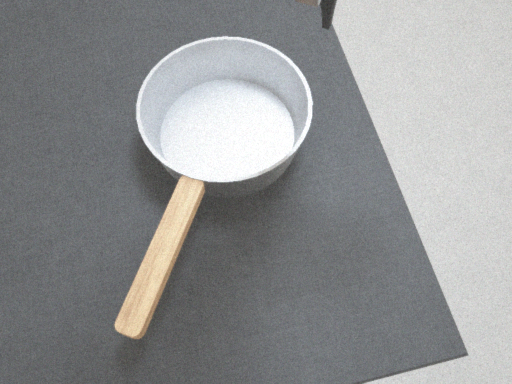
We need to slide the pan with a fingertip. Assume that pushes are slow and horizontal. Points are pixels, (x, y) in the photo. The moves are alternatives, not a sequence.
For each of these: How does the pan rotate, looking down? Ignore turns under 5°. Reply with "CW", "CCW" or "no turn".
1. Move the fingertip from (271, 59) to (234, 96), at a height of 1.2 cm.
CCW
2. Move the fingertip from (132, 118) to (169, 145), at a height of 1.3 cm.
CCW
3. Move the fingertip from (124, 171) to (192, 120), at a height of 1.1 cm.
CW
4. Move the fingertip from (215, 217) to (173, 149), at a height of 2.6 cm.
CW
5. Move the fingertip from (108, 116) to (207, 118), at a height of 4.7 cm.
no turn
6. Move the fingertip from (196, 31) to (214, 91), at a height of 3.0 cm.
no turn
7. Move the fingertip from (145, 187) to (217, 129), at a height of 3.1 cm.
no turn
